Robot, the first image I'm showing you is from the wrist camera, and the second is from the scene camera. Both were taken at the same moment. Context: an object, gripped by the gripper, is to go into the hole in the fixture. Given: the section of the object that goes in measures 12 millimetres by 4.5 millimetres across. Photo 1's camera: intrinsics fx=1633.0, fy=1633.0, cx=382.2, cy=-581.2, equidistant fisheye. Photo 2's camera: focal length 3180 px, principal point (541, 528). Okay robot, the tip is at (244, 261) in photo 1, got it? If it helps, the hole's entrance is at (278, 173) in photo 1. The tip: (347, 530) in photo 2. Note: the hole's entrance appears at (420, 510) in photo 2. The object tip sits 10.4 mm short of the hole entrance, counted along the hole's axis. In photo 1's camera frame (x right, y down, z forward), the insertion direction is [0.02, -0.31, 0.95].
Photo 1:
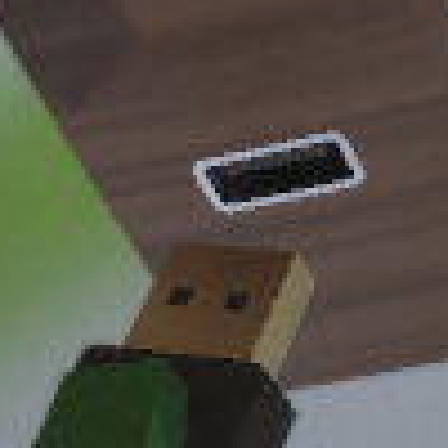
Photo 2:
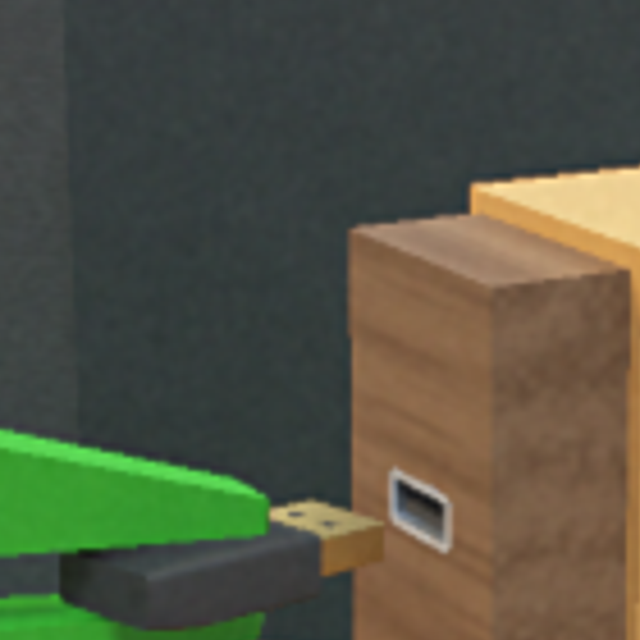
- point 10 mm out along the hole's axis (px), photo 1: (270, 254)
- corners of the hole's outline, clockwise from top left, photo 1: (201, 167), (336, 138), (356, 177), (223, 205)
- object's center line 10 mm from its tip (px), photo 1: (200, 357)
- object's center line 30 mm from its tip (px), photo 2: (148, 578)
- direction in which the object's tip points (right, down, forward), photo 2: [0.66, -0.17, 0.73]
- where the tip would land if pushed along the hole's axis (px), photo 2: (429, 516)
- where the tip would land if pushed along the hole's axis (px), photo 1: (254, 176)
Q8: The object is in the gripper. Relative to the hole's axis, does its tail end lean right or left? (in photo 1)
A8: left
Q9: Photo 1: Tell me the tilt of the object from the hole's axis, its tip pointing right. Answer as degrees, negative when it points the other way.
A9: +15
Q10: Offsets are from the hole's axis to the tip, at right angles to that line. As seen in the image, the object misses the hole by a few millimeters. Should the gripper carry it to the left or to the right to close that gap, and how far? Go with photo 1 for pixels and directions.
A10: To the right, 2.0 mm
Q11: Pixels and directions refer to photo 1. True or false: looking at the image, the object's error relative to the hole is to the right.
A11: False
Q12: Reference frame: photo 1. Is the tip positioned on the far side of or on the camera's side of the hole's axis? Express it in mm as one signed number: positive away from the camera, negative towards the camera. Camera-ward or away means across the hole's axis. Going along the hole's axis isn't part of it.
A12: +0.8
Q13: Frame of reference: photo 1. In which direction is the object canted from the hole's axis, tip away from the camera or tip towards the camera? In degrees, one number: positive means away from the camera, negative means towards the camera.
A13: -11
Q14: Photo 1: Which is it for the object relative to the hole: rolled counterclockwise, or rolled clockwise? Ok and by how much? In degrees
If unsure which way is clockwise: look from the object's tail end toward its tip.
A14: 0 degrees
